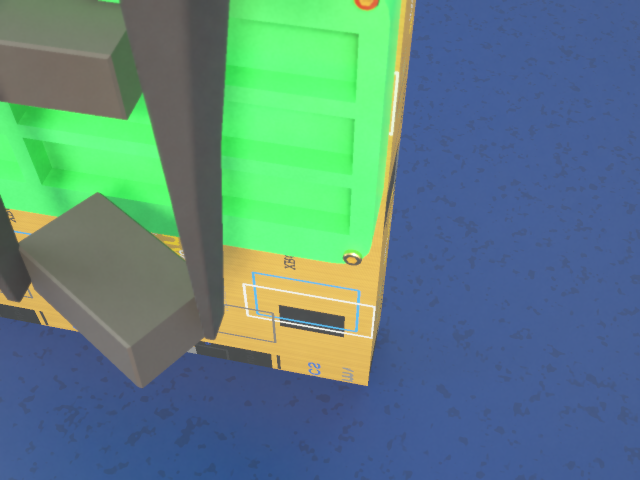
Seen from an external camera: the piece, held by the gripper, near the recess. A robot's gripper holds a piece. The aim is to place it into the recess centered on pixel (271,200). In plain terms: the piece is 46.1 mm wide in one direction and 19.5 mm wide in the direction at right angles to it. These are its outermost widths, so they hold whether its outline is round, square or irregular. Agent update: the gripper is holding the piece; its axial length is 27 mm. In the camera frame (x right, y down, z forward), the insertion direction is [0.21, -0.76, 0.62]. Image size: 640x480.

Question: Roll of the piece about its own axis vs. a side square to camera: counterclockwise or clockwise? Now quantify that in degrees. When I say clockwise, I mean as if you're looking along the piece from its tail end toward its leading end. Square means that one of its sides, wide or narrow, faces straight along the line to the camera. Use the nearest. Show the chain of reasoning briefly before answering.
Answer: Across its leading end, its midline runs from (107, 215) to (214, 302)
Square to the camera, that would run from (108, 191) to (207, 321)
So it's rolled about 36° counterclockwise
Answer: 36° counterclockwise
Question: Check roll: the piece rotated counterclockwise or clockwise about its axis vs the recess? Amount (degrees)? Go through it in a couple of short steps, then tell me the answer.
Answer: Across its leading end, its midline runs from (107, 215) to (214, 302)
Matched to the recess, that would run from (107, 216) to (214, 301)
So it's rolled about 1° clockwise
Answer: 1° clockwise
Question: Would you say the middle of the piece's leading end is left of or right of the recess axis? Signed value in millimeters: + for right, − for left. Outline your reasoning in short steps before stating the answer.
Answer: Leading end at (158, 257), recess at (271, 200)
Gap along the axis ≈ 29.1 mm
Pushed straight in, it lands at (191, 181)
Its miss has a component of 81.5 px left
Scale that way ≈ 3.4 px/mm
Offset = 81.5 / 3.4 = 24.0 mm
Answer: -24.0
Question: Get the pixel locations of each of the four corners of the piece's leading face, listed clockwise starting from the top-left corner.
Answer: (101, 193), (211, 281), (217, 322), (113, 235)
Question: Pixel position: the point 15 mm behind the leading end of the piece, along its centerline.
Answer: (114, 289)
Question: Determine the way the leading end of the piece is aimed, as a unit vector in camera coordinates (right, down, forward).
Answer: [0.67, -0.55, 0.50]
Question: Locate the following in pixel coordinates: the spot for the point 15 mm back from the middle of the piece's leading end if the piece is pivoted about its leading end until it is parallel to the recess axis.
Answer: (139, 301)
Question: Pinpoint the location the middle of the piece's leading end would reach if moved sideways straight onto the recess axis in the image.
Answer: (245, 277)
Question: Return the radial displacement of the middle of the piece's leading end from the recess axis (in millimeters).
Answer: 24.6
